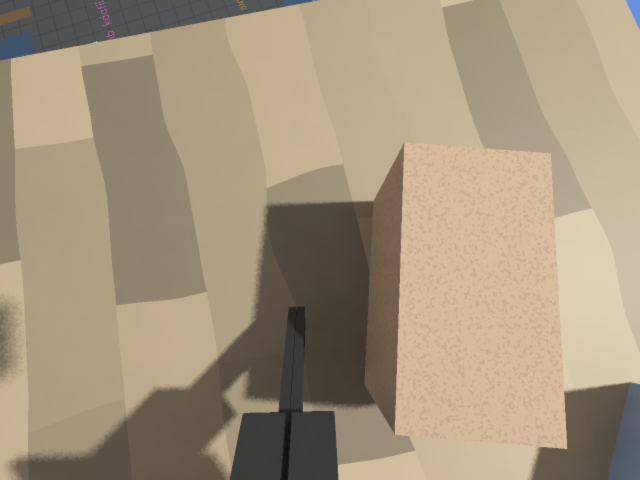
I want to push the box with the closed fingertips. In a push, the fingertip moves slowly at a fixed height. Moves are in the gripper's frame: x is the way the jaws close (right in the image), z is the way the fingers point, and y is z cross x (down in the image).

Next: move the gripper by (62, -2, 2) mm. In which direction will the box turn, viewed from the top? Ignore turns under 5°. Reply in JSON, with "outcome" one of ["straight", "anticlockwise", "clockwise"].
{"outcome": "anticlockwise"}

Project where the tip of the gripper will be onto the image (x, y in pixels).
(423, 304)

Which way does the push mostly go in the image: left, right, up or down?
right

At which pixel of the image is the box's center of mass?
(441, 288)
